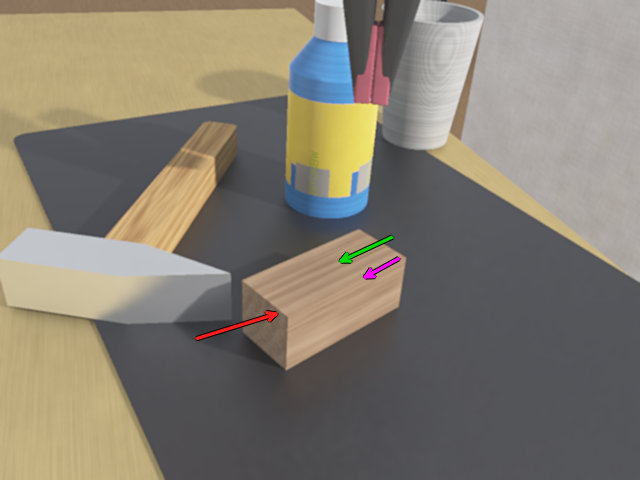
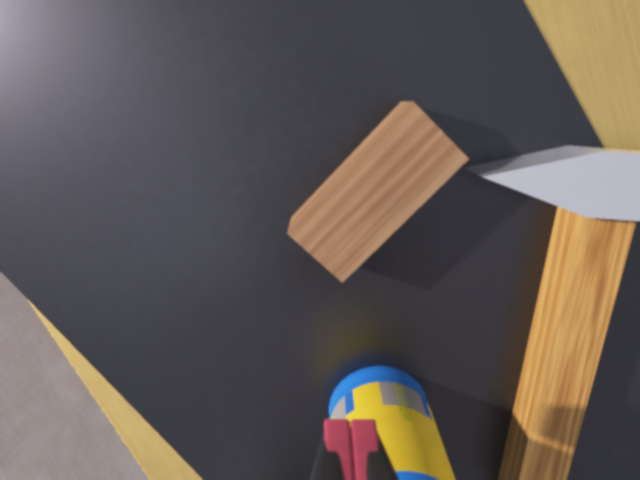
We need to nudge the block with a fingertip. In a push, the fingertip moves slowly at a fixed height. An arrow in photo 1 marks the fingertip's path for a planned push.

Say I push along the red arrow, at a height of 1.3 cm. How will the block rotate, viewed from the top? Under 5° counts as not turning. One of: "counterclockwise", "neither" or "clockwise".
neither
